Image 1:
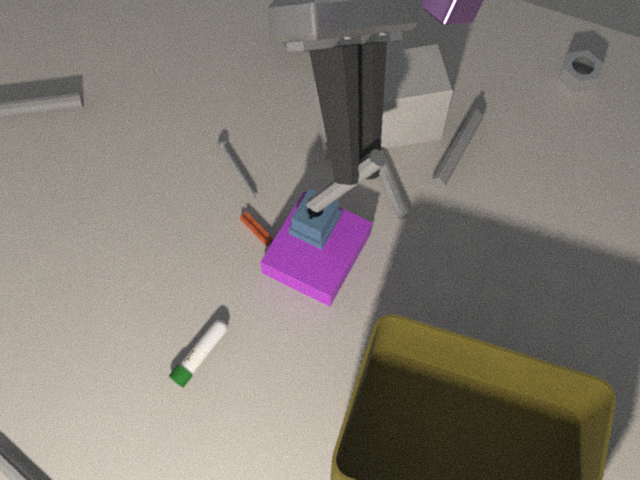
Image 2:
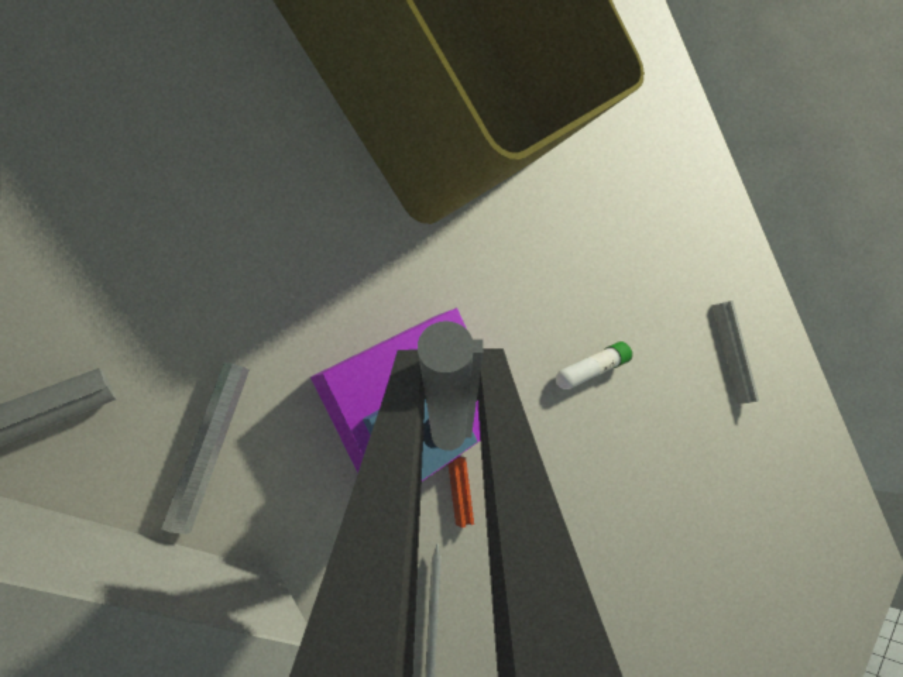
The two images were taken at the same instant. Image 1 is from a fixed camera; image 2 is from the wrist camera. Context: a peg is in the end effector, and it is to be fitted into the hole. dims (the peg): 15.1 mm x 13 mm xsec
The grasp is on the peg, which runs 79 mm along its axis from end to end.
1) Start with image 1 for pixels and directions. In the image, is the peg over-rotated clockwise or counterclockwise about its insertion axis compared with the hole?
clockwise
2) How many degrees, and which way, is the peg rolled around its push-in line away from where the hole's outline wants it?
32.0° clockwise.
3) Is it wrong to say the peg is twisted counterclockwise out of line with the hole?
Yes
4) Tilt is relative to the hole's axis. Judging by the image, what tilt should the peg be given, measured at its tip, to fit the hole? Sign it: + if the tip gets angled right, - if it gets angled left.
33.8°
